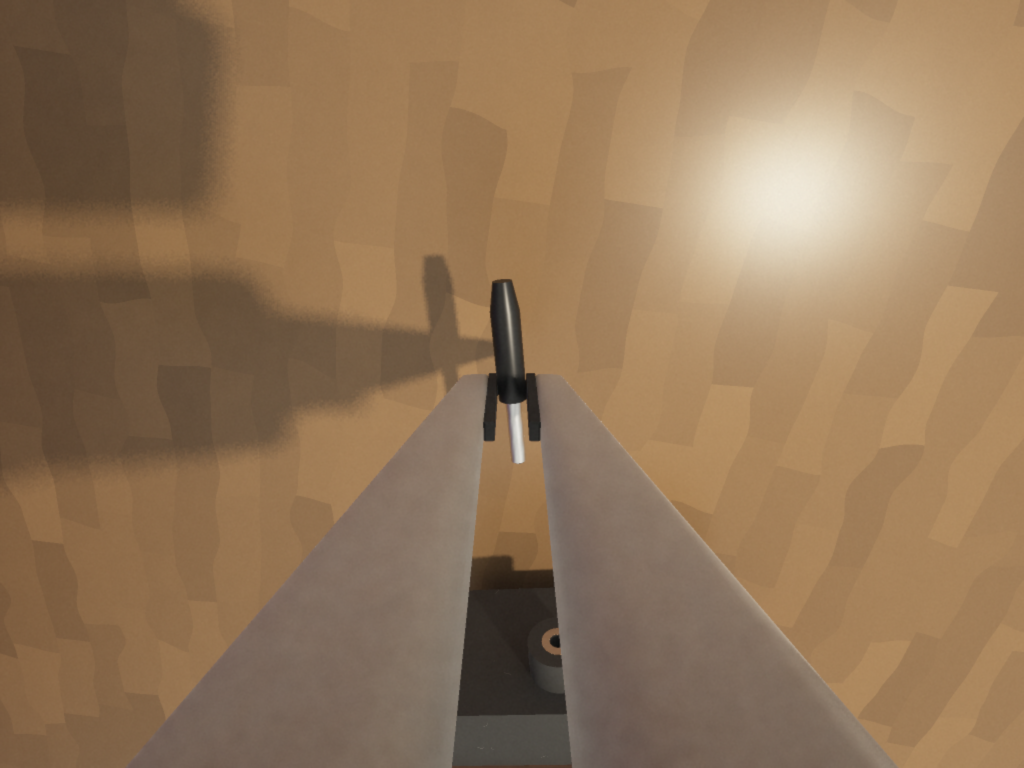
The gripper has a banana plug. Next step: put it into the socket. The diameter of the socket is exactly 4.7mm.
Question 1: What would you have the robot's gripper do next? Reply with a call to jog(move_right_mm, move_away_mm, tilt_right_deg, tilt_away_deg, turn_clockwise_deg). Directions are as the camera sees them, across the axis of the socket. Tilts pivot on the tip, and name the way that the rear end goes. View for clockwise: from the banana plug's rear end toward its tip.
jog(7.2, -7.6, 1, 0, 0)
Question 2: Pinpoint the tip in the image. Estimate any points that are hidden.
(518, 461)
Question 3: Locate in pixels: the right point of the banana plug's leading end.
(524, 460)
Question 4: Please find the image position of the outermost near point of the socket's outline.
(558, 647)
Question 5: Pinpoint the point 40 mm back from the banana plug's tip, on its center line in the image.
(504, 311)
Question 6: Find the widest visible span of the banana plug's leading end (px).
11 px
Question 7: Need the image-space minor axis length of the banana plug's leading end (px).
5 px
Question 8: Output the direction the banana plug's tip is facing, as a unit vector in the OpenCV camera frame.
[0.09, 0.92, 0.38]
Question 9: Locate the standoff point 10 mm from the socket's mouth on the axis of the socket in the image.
(556, 614)
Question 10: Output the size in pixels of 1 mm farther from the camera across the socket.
2.9
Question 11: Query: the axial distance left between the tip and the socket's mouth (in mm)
54.8 mm
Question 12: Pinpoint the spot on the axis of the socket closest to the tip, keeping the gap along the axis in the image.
(548, 474)
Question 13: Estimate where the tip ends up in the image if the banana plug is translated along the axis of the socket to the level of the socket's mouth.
(531, 621)
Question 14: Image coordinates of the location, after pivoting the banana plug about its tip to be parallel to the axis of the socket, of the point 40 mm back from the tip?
(506, 311)
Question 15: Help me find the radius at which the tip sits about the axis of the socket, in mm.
10.4 mm
